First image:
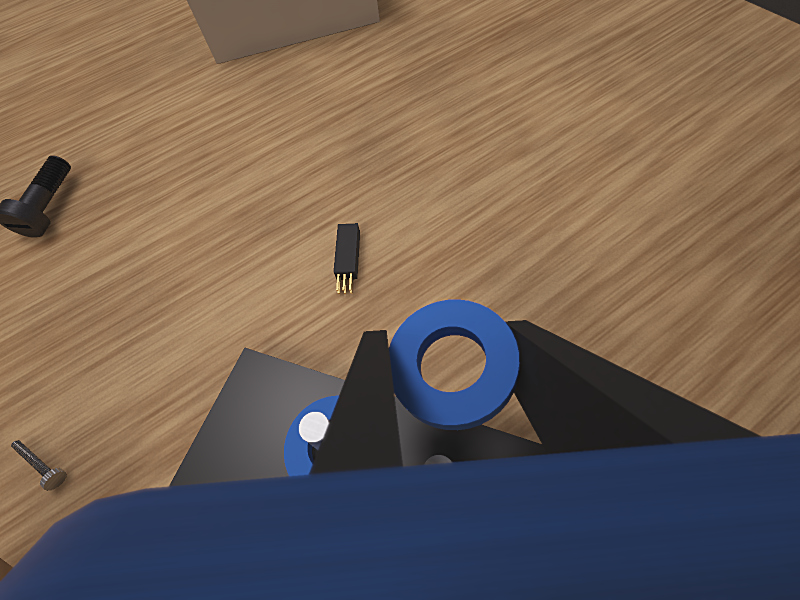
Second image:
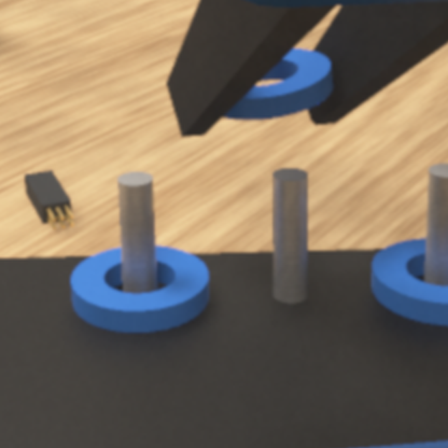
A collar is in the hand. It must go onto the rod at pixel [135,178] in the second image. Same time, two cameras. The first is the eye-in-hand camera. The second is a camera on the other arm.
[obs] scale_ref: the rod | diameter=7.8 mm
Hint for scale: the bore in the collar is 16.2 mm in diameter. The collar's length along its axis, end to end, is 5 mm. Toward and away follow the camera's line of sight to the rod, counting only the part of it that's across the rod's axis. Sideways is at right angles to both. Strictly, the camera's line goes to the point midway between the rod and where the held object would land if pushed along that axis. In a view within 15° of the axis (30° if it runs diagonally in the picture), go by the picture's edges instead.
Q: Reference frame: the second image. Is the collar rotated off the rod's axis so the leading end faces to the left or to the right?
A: Right
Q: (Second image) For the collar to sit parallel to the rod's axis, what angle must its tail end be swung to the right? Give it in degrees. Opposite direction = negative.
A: 7
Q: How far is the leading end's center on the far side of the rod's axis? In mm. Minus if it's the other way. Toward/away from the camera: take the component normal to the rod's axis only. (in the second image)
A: 23.3
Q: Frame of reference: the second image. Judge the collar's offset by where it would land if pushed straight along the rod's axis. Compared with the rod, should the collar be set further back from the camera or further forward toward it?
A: Further forward
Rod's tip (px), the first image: (313, 426)
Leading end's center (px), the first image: (453, 366)
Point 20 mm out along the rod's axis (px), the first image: (290, 405)
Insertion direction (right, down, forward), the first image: [0.09, 0.48, 0.87]
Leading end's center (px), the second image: (266, 93)
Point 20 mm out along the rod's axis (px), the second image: (131, 91)
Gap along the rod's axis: 10.9 mm
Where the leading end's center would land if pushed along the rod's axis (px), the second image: (267, 137)
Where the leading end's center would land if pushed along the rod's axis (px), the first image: (453, 380)
